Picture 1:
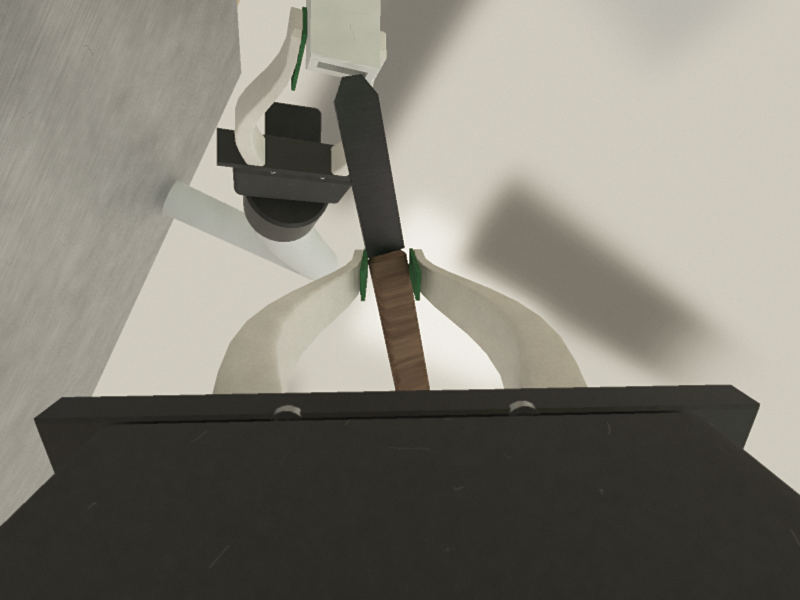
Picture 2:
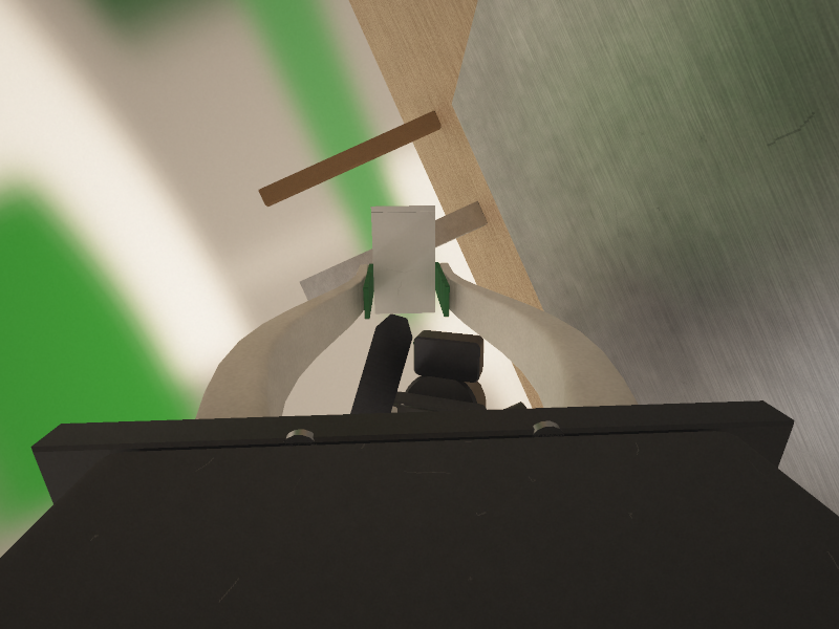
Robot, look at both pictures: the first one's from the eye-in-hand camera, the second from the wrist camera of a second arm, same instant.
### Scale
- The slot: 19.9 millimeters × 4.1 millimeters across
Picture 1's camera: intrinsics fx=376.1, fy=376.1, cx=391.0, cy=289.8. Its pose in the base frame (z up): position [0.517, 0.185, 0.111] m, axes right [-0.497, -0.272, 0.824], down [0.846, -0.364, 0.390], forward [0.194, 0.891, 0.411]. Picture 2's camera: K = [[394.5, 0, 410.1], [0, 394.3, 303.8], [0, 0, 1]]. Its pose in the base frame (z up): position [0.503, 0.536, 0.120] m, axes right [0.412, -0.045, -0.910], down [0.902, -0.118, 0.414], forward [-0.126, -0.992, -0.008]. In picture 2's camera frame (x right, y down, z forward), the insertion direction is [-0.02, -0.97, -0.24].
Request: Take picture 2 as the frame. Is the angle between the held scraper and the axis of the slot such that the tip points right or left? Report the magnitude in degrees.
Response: Right, 18°

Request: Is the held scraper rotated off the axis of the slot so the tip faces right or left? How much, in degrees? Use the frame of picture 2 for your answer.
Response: Right, 18°

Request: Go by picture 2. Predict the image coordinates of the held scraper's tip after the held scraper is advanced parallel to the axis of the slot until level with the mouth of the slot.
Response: (399,308)

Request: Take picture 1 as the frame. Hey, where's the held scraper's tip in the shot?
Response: (351,75)

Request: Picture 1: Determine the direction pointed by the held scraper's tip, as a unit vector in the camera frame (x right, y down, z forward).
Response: [-0.18, -0.92, -0.36]

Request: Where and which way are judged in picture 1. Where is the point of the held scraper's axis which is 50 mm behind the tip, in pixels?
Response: (376,203)

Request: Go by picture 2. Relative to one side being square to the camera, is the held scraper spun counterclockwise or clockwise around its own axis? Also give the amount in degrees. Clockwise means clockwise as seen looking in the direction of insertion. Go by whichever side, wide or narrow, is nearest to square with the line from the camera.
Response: Counterclockwise, 2°

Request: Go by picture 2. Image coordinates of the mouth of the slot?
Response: (404,310)

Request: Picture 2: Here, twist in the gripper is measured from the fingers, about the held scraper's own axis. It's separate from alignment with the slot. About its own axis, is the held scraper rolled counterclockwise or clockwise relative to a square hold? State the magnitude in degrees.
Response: Clockwise, 17°

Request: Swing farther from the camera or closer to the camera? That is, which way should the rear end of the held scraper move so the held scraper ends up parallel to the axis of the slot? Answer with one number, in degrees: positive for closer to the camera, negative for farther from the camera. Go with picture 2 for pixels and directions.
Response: -16

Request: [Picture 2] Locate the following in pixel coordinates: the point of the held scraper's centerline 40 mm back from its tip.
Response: (375,397)

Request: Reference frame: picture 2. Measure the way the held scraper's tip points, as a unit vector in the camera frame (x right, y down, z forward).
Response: [0.28, -0.96, 0.04]

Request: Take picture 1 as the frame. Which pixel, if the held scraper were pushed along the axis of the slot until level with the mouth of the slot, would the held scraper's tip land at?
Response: (351,66)

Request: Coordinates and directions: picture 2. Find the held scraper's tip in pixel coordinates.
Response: (399,315)

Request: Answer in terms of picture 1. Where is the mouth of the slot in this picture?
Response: (342,70)

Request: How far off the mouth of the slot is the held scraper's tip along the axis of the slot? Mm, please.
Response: 3.4 mm

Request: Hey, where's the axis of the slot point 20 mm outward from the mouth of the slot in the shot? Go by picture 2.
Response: (405,351)

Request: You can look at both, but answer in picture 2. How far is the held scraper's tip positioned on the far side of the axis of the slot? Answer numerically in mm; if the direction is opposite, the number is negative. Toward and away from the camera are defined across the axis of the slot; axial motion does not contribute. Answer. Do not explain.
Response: +3.5

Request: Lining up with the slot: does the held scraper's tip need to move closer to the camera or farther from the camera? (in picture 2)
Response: Closer

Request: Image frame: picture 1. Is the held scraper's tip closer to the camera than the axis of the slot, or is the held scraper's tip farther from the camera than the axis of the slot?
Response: Closer
